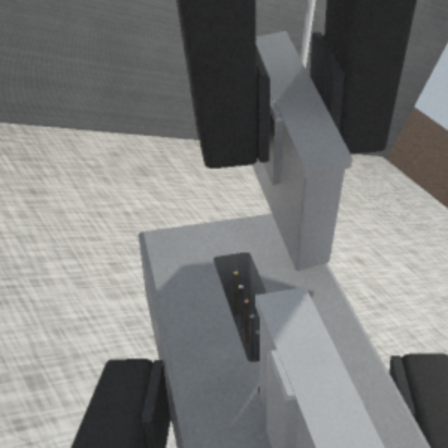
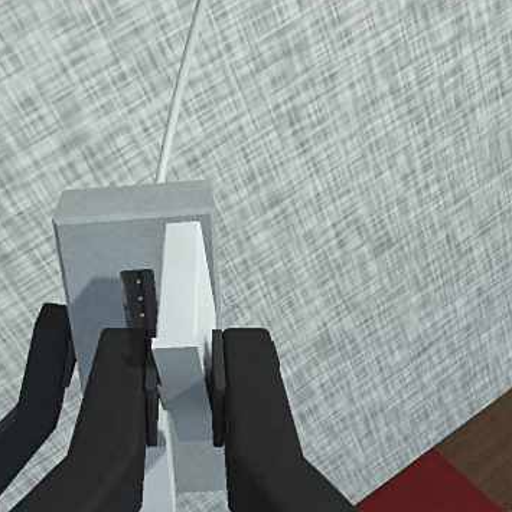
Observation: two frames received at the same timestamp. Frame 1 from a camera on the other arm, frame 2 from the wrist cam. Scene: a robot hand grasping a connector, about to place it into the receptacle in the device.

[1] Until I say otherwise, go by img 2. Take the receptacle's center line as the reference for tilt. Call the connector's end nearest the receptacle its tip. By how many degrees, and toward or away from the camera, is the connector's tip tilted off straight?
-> 20 degrees, toward the camera.

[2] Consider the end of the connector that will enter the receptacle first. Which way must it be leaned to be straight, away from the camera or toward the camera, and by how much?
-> Away from the camera, 20°

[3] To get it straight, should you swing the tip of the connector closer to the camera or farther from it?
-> farther

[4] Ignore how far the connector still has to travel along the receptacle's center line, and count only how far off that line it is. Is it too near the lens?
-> Yes

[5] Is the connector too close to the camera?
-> Yes.

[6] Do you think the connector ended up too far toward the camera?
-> Yes

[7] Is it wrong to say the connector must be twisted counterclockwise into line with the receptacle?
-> Yes

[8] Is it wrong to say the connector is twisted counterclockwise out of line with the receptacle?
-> No

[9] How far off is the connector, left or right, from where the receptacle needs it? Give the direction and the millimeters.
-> 10.1 mm right

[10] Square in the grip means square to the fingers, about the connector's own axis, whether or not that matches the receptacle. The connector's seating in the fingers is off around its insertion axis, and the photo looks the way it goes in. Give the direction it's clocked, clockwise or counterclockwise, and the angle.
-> counterclockwise, 8°

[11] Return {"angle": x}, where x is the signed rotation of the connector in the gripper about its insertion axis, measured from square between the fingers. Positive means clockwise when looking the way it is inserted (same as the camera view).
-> {"angle": -8}

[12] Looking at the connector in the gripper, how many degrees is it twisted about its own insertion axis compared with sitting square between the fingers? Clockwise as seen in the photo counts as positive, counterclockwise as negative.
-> -8°

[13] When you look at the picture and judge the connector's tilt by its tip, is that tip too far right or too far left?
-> The tip is too far right.
